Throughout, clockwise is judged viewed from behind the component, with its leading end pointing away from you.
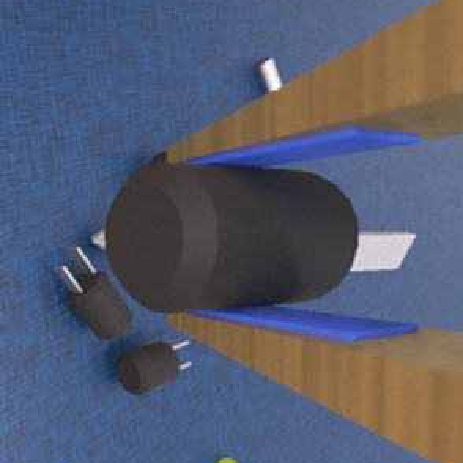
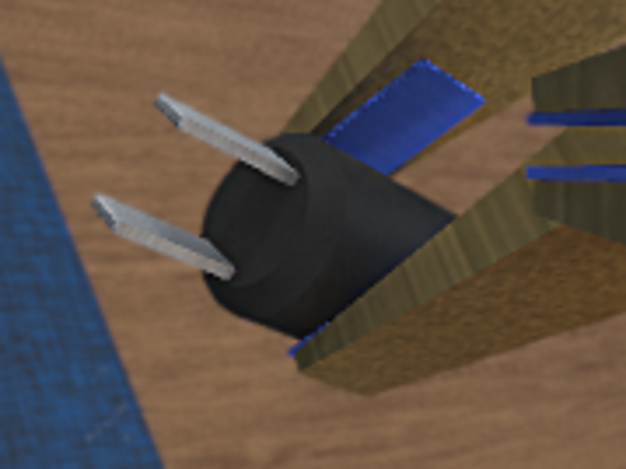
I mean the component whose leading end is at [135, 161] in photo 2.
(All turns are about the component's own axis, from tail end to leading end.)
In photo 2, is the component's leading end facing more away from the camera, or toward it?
toward
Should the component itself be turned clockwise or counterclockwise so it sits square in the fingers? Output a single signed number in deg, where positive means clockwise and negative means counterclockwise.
-24
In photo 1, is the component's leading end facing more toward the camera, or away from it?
away
